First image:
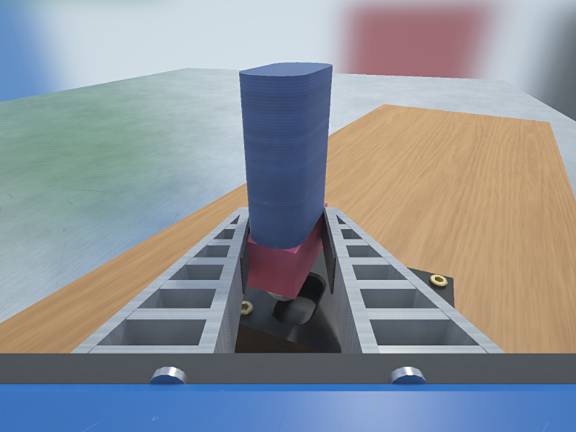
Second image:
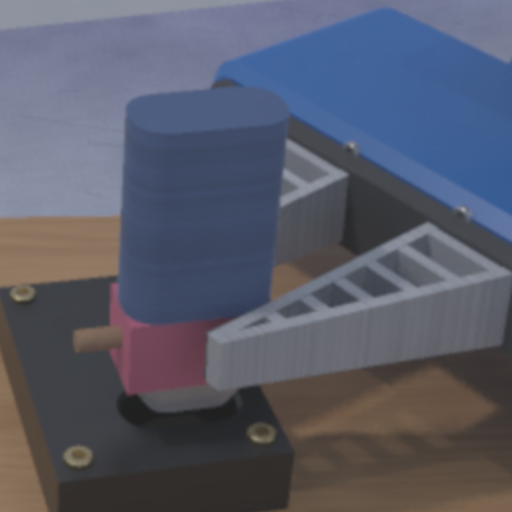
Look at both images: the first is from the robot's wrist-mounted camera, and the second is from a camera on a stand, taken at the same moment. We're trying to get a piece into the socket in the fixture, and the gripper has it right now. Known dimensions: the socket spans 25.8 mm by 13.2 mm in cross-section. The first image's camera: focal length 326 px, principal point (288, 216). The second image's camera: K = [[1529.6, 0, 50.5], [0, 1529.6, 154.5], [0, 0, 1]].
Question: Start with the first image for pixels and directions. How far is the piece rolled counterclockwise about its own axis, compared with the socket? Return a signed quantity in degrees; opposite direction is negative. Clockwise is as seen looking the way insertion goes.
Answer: 1
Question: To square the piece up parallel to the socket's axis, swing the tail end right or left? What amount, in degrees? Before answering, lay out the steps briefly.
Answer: Tip at (289, 282)
50 mm back along its center line: (289, 145)
If it were straight, that would be at (289, 145)
The difference has a component of 0.0 px right
At about 3.6 px/mm, that's 0.0 / 3.6 = 0.0 mm
Its tail end leans asin(0.0 / 50) = 0° that way
Answer: 0°
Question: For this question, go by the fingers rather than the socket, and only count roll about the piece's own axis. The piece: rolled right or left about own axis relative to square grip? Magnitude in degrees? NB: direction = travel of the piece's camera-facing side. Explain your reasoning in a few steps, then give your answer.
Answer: Across its tip, its midline runs from (277, 279) to (301, 285)
Square in the fingers, that would run from (275, 282) to (302, 282)
So it's rolled about 22° left
Answer: Left, 22°
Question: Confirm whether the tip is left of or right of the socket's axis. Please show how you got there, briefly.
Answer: Tip at (289, 282), socket at (299, 295)
Gap along the axis ≈ 5.0 mm
Pushed straight in, it lands at (289, 292)
Its miss has a component of 10.6 px left
Scale that way ≈ 2.77 px/mm
Offset = 10.6 / 2.77 = 3.8 mm
Answer: Left
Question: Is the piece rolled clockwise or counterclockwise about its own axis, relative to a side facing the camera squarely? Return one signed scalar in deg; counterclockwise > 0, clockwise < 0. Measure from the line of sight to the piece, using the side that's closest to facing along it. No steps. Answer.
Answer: -22
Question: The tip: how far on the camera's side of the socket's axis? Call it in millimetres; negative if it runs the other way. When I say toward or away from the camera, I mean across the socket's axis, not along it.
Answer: -1.3
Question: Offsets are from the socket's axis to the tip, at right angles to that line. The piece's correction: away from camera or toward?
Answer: Toward the camera.
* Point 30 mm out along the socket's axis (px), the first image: (301, 224)
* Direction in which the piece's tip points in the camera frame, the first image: [0.00, 0.86, 0.50]
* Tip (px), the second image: (186, 395)
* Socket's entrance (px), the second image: (179, 402)
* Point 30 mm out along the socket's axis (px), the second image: (187, 289)
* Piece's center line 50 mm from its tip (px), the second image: (201, 196)
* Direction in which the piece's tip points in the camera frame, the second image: [-0.02, 0.87, 0.49]
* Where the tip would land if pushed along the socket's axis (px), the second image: (184, 414)
